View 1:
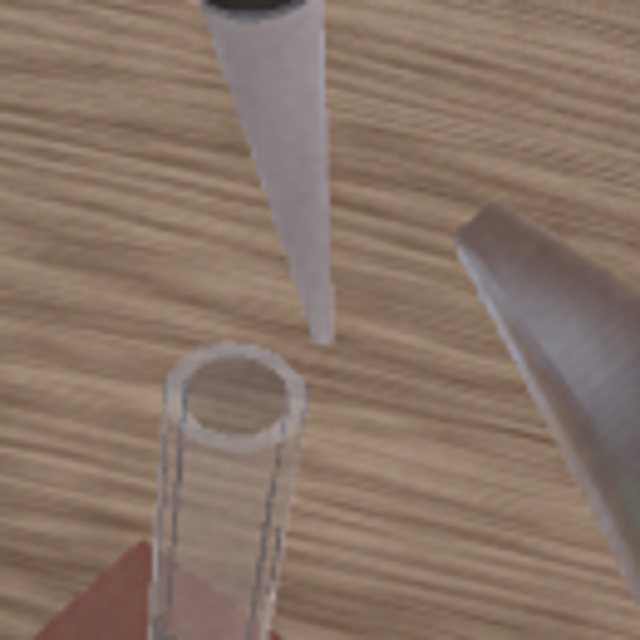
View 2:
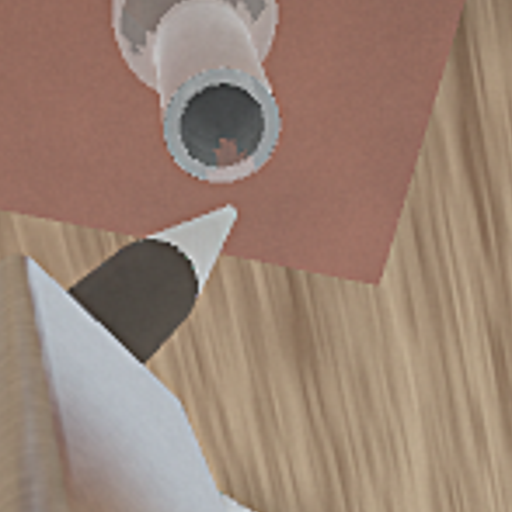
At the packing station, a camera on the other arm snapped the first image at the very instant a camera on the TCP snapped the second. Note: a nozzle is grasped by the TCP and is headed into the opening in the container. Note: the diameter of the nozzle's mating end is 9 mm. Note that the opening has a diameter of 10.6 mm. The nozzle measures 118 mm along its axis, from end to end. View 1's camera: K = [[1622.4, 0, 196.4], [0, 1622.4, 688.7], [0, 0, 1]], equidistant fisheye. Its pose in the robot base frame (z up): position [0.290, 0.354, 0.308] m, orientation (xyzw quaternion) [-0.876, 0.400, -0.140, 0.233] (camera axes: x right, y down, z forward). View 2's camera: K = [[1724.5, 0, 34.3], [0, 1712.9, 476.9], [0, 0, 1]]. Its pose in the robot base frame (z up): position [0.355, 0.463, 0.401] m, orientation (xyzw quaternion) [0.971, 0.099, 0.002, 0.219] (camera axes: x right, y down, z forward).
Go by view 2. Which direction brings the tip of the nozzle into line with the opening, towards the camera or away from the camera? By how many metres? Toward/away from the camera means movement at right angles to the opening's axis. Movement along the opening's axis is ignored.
towards, 0.0076 m

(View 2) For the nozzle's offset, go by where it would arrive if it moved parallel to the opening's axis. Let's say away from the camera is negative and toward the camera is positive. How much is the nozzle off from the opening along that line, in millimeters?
-7.6 mm

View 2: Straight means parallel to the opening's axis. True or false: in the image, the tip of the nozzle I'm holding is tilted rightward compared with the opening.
True

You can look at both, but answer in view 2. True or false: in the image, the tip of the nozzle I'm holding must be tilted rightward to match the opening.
False

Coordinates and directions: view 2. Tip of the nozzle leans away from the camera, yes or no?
Yes

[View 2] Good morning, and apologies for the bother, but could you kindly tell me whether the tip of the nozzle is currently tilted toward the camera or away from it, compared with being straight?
Away
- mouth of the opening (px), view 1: (236, 395)
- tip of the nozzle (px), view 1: (322, 337)
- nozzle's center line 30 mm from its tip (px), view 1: (284, 119)
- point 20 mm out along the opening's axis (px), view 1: (253, 249)
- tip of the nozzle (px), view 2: (229, 213)
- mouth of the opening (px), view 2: (221, 125)
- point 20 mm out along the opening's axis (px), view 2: (232, 167)
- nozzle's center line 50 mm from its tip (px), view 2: (141, 294)
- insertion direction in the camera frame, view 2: [0.04, -0.43, 0.90]
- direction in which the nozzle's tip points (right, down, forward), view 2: [0.27, -0.29, 0.92]
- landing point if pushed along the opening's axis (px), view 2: (223, 186)
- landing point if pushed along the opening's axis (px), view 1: (307, 423)

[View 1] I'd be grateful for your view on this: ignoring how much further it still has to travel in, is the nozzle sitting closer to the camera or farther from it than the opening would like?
closer

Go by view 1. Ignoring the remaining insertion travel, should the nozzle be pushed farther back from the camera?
Yes.
